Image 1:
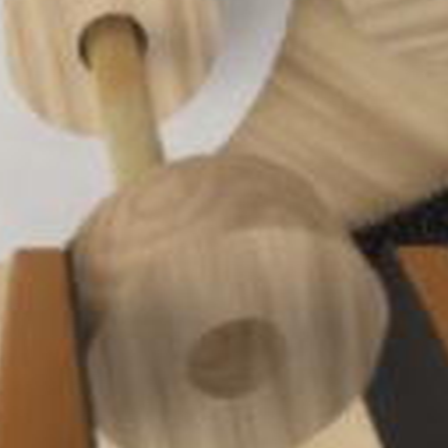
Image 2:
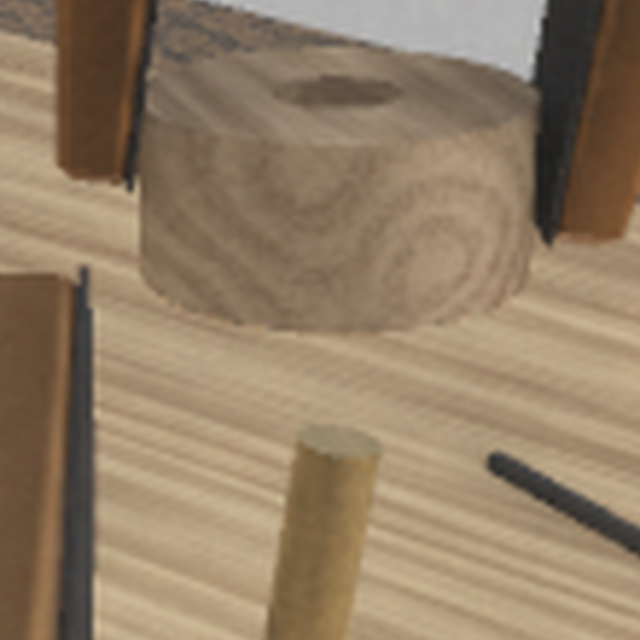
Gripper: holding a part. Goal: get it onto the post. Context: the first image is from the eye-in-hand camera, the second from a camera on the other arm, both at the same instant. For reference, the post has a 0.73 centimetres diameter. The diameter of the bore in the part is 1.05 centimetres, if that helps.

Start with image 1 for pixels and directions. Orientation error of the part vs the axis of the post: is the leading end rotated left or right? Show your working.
Leading end at [194, 276]
10 mm back along its center line: [222, 331]
If it were straight, that would be at [208, 332]
The difference has a component of 13.8 px right
At about 9.79 px/mm, that's 13.8 / 9.79 = 1.4 mm
Its rear end leans asin(1.4 / 10) = 8° that way, so its leading end points left
So: Left
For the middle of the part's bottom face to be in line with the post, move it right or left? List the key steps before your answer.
Leading end at [194, 276], post at [149, 212]
Gap along the axis ≈ 15.2 mm
Pushed straight on, it lands at [175, 201]
Its miss has a component of 27.7 px right
Scale that way ≈ 8.48 px/mm
Offset = 27.7 / 8.48 = 3.3 mm
So: Left
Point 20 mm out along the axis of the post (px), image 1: [171, 313]
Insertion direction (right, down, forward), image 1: [0.00, -0.61, 0.79]
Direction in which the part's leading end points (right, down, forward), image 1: [-0.14, -0.60, 0.79]
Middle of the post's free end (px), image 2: [339, 440]
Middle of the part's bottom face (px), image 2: [333, 270]
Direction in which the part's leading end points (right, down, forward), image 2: [0.01, 0.93, 0.36]
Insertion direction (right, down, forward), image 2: [-0.13, 0.93, 0.35]
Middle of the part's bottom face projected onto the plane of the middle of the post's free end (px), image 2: [305, 443]
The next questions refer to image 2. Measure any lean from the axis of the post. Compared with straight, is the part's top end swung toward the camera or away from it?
The top end is swung toward the camera.
